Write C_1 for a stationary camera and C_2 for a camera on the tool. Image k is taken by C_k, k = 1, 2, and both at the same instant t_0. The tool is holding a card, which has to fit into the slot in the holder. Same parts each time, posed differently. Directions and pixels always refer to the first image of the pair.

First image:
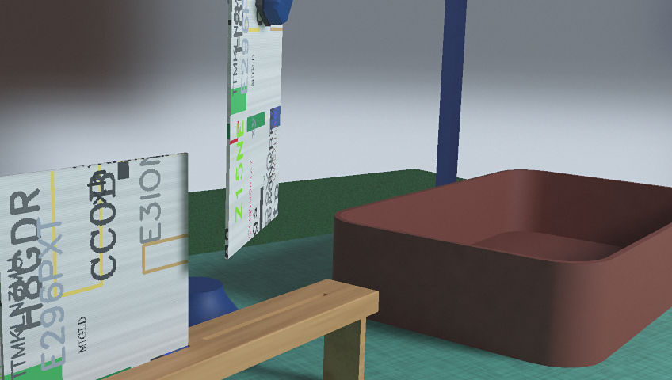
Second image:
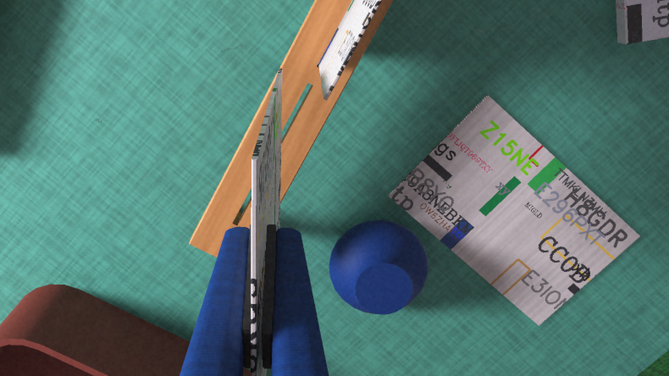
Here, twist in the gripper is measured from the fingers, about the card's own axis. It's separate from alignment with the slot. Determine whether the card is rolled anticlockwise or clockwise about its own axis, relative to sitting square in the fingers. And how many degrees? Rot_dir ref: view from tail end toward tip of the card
0.0 degrees
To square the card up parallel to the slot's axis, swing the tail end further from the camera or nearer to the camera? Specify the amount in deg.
further, 0.3 degrees
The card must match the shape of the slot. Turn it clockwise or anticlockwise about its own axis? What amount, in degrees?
clockwise, 26.5 degrees
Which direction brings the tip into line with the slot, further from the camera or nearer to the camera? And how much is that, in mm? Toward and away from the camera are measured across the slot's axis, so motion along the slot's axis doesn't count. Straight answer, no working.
further, 5.6 mm
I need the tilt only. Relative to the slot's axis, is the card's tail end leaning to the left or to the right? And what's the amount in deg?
right, 0.3 degrees
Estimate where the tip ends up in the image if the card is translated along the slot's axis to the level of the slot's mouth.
(252, 320)

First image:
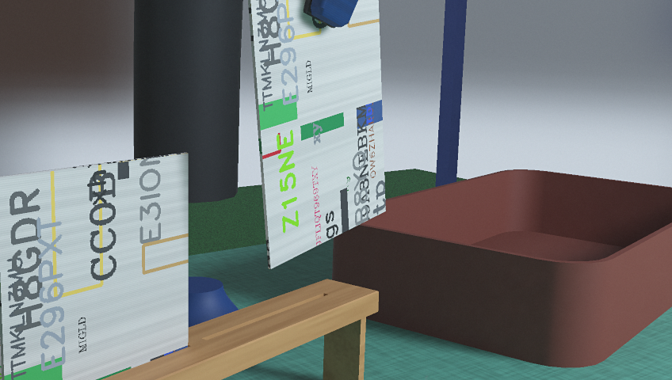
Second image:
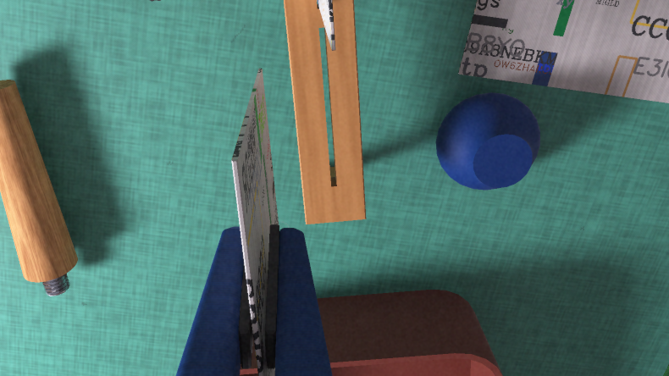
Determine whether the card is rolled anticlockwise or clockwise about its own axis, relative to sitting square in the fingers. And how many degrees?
anticlockwise, 6.5 degrees
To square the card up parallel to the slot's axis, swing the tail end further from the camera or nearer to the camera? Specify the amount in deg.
further, 6.0 degrees
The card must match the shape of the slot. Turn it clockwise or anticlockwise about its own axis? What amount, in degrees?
anticlockwise, 0.1 degrees
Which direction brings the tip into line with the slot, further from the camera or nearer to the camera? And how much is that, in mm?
further, 8.8 mm
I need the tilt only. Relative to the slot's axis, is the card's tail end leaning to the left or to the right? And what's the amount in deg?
left, 4.8 degrees
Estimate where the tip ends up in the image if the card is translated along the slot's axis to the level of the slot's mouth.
(329, 325)
